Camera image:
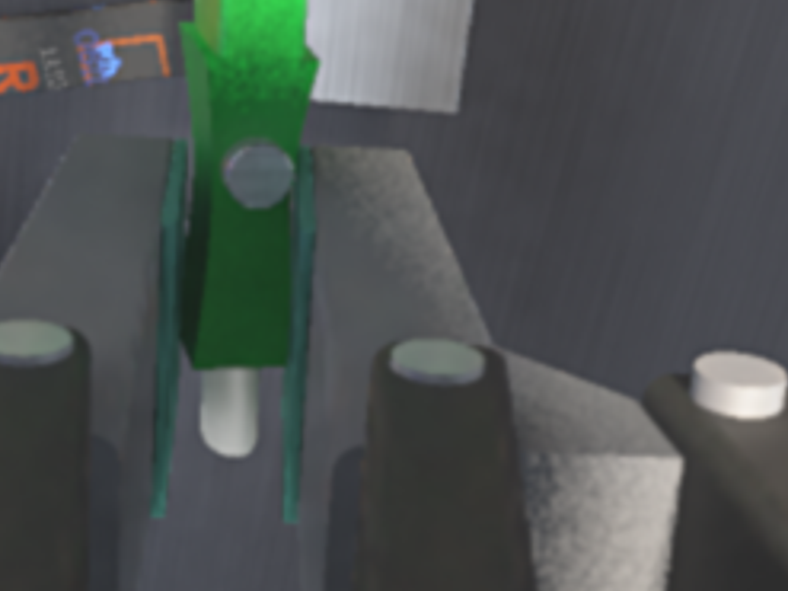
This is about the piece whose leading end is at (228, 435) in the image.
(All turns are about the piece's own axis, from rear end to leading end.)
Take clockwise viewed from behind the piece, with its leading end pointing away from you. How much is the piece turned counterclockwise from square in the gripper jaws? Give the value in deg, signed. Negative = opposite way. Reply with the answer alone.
11
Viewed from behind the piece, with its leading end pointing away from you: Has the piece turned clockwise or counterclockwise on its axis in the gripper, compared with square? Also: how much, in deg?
counterclockwise, 11°
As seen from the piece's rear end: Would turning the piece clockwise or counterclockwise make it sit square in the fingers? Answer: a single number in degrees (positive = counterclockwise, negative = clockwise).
-11
